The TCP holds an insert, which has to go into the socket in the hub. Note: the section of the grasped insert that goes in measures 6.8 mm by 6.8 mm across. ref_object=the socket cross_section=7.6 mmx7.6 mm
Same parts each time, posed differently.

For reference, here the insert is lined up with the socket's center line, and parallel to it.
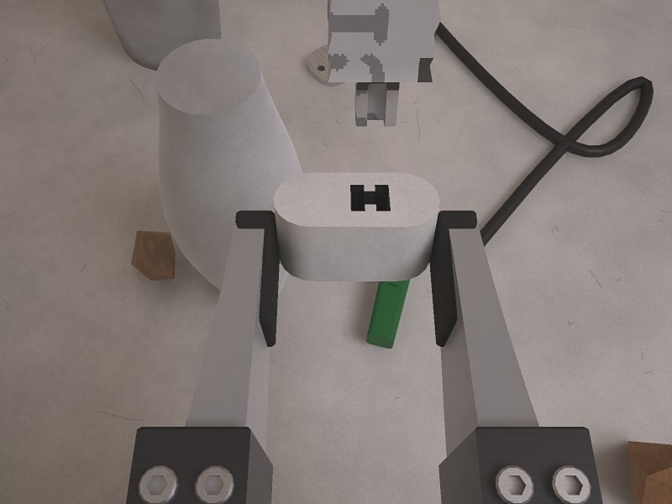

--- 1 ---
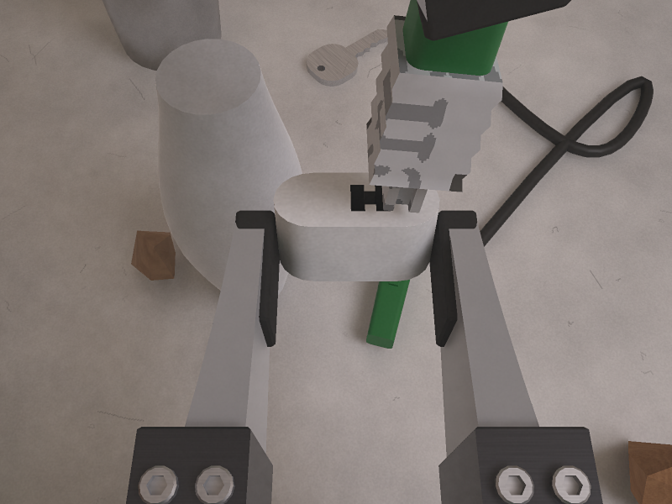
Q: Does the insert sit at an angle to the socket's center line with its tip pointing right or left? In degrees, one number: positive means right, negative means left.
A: -7.3
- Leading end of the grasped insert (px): (399, 198)
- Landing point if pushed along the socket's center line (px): (398, 211)

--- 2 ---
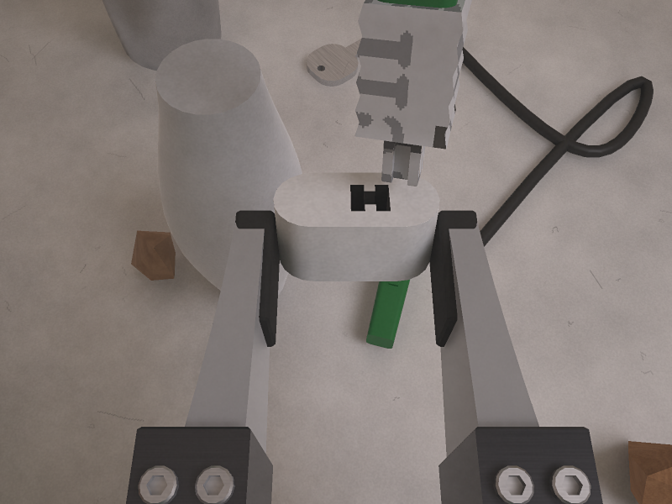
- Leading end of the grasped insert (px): (402, 174)
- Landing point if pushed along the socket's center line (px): (400, 196)
